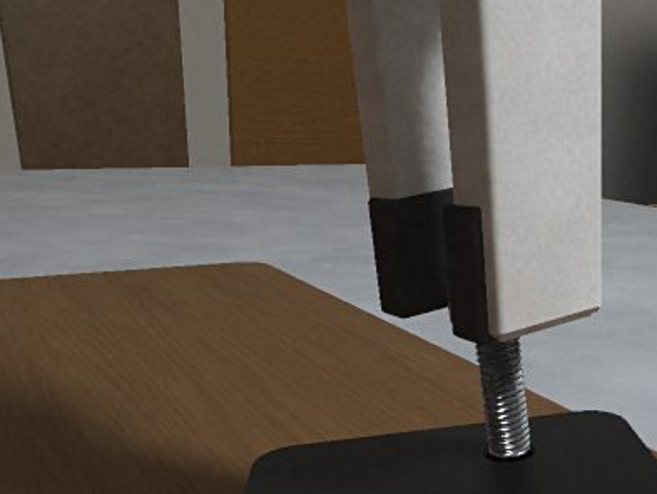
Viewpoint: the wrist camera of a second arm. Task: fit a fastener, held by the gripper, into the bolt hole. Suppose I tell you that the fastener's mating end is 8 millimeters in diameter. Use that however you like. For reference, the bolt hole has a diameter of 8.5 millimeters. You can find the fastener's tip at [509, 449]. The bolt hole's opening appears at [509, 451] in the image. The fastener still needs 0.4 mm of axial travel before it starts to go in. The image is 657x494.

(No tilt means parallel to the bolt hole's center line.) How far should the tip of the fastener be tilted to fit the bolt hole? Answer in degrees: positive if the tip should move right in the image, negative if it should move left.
-3°
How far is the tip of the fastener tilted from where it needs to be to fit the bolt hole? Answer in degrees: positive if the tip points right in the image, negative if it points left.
+3°
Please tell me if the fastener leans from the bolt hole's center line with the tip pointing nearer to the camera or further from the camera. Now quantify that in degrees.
Further, 2 deg
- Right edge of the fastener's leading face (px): [530, 446]
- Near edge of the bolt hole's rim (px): [509, 460]
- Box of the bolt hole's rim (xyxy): [486, 442, 532, 460]
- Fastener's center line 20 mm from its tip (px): [497, 347]
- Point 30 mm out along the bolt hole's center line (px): [500, 291]
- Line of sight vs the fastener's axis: 63 deg
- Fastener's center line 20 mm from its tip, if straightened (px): [503, 345]
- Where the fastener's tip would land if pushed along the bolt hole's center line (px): [509, 451]
